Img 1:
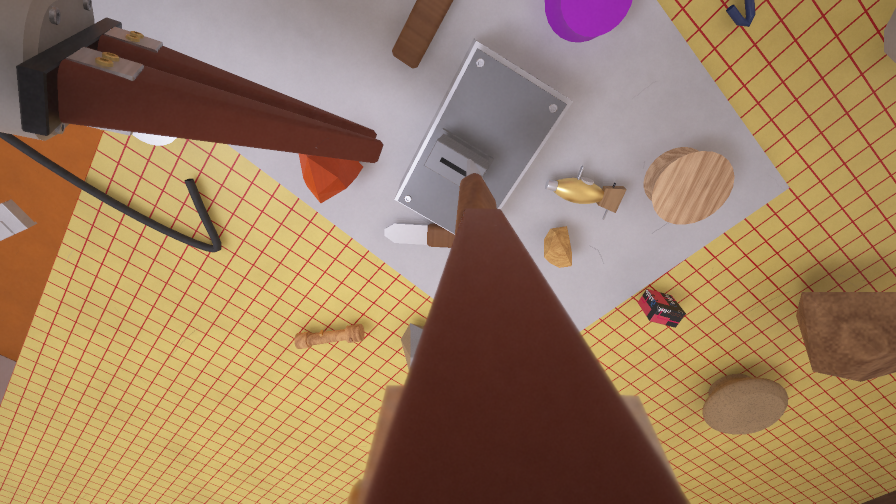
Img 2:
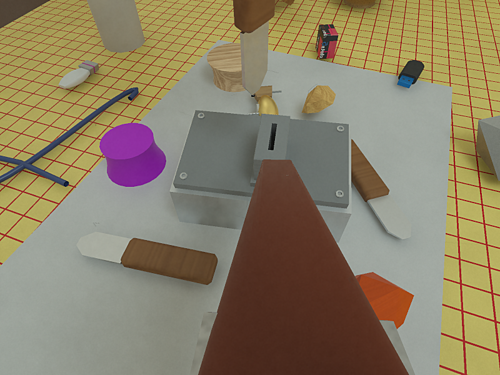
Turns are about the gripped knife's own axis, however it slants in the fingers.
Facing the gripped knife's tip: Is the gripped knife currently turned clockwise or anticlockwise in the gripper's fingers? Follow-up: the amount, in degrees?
31° clockwise
